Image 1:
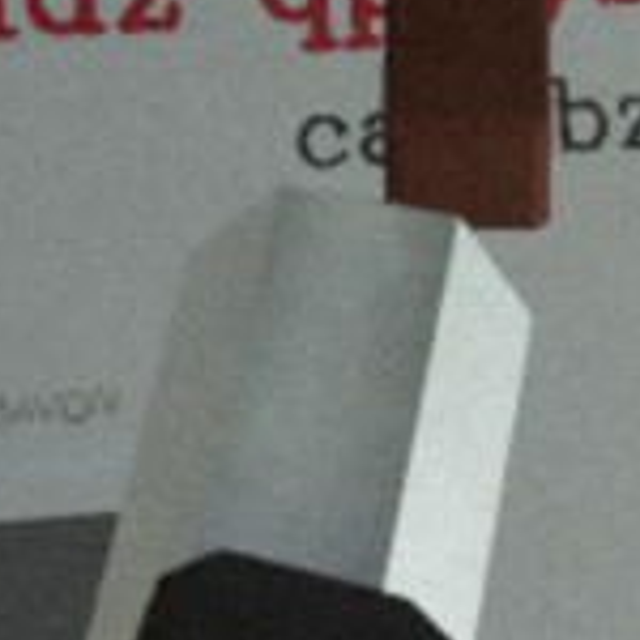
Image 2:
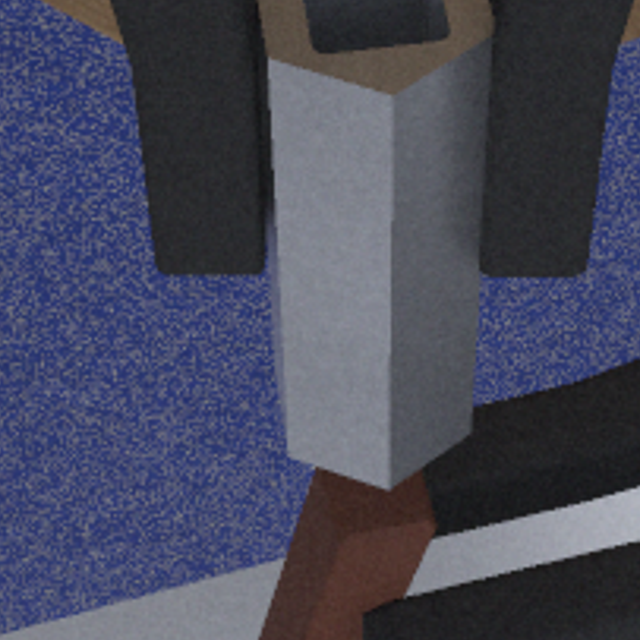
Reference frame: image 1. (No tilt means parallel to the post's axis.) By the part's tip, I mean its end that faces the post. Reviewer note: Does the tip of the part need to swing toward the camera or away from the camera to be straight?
The tip needs to swing 7° away from the camera.

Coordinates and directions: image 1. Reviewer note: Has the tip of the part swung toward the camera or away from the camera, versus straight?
The tip has swung 7° toward the camera.

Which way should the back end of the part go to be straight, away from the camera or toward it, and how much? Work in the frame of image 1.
Toward the camera, 7 degrees.

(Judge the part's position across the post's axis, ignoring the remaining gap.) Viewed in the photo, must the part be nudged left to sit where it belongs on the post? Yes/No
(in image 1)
No

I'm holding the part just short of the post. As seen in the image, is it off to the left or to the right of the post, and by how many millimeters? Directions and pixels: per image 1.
To the left, 4 mm

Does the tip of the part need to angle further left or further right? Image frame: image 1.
Further left

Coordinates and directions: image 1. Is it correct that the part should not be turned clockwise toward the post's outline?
Yes

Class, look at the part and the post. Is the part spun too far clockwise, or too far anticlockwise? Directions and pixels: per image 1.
clockwise

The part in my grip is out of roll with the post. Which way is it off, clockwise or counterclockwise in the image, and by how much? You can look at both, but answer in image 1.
Clockwise, by 6°.
